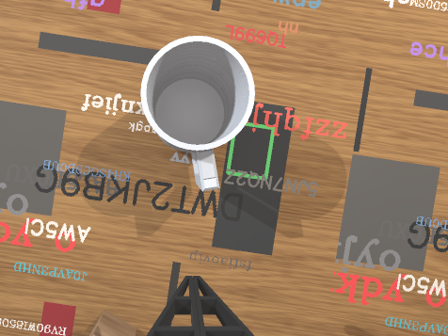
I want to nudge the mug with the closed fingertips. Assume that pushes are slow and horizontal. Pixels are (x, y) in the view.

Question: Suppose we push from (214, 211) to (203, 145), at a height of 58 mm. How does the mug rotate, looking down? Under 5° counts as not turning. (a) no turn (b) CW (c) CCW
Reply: a

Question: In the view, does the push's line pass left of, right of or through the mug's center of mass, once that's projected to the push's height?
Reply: Through it
